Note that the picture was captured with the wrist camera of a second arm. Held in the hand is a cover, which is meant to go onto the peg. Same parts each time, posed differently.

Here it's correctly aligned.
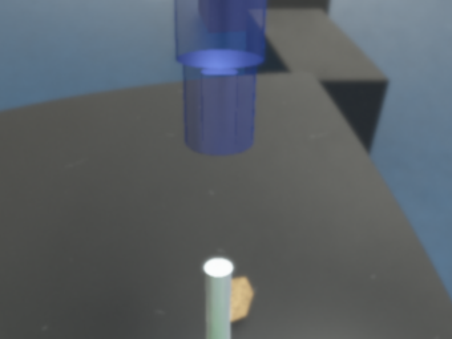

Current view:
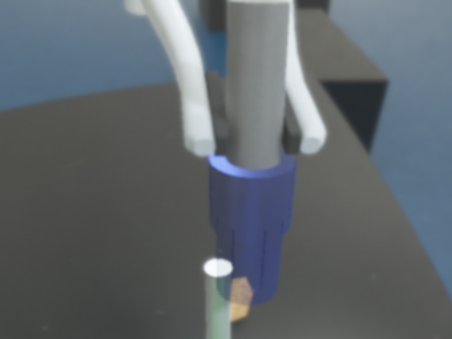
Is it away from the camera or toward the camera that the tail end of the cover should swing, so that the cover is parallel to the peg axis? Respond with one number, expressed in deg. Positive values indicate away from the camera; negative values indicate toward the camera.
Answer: 0

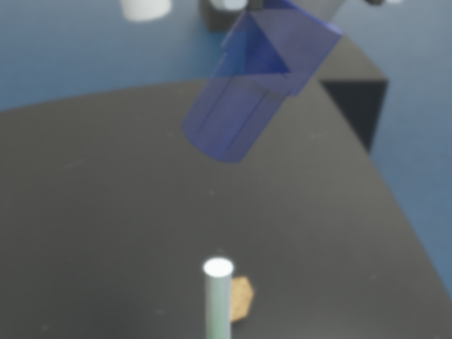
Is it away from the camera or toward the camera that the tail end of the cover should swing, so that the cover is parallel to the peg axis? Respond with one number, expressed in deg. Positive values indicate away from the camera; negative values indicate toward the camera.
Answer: +7

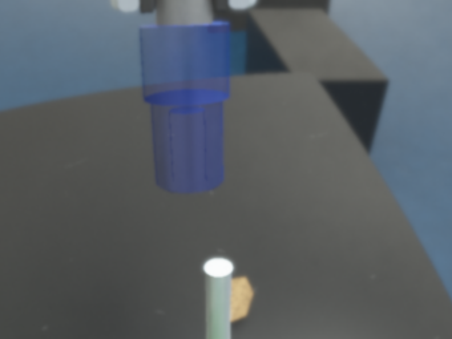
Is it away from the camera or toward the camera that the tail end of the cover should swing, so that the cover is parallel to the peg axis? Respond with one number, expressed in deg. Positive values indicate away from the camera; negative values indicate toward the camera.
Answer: -6

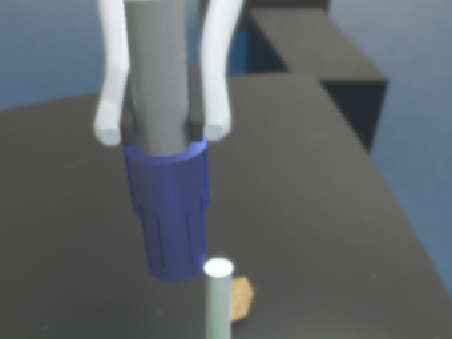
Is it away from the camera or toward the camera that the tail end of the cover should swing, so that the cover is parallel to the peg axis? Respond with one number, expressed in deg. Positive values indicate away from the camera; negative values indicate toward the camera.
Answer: +4

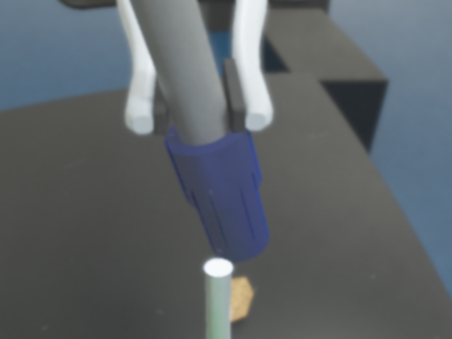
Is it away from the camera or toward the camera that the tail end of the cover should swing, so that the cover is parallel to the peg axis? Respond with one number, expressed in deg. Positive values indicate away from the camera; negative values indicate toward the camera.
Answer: +11

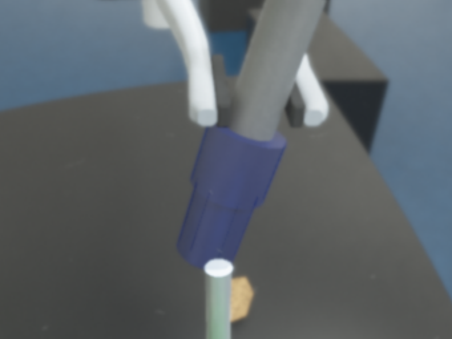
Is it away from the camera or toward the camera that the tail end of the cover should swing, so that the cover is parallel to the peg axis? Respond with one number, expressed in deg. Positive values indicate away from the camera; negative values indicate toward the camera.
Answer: -1

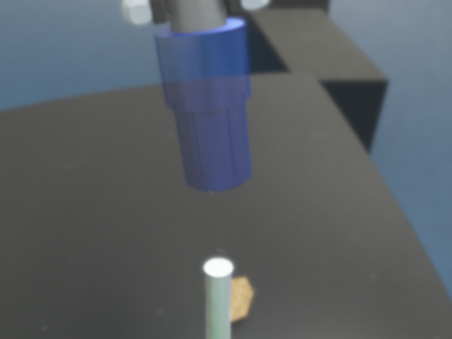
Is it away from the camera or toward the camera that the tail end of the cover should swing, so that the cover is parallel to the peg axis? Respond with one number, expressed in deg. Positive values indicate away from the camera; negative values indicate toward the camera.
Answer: +1
